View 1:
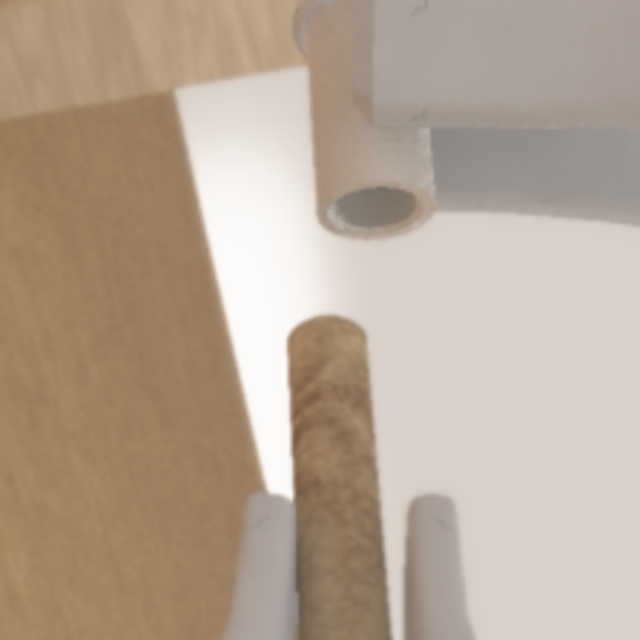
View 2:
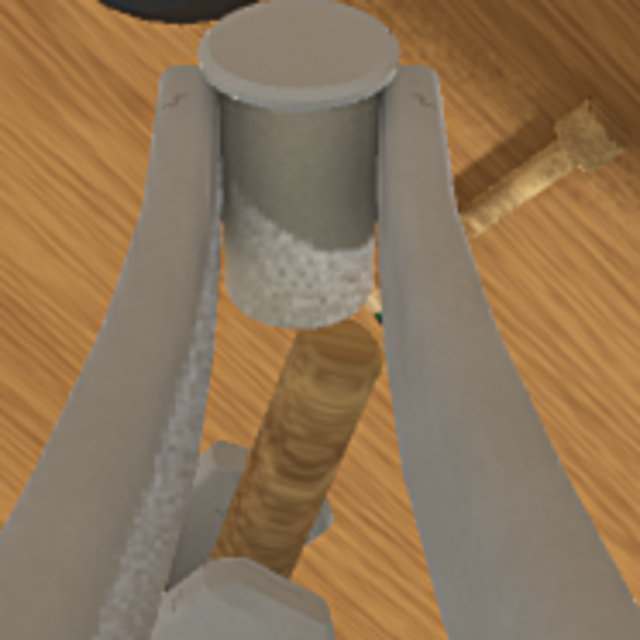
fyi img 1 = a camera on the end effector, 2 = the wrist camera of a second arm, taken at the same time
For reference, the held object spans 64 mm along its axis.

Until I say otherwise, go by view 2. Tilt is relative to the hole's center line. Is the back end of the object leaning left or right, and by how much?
Left, 17°

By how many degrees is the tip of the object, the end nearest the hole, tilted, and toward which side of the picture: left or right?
17° to the right

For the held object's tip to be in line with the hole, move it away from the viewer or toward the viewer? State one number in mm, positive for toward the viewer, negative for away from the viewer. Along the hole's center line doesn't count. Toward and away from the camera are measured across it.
6

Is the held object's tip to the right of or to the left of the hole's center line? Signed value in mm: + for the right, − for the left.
4

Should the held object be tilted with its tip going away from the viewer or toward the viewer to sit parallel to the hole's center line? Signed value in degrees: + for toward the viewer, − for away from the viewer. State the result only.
0
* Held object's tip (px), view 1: (326, 335)
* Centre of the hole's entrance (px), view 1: (376, 211)
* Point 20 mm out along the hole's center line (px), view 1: (388, 385)
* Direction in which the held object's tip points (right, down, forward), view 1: [-0.06, -0.87, 0.49]
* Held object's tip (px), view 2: (343, 339)
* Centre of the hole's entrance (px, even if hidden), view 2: (299, 280)
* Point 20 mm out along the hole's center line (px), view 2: (299, 444)
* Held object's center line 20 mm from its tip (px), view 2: (285, 481)
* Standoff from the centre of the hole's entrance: 12 mm
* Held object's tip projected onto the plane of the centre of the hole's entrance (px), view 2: (345, 238)
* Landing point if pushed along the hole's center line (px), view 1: (320, 233)

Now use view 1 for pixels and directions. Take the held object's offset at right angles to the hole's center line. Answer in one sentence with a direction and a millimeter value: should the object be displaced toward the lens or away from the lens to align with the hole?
It should be displaced 4 mm toward the lens.
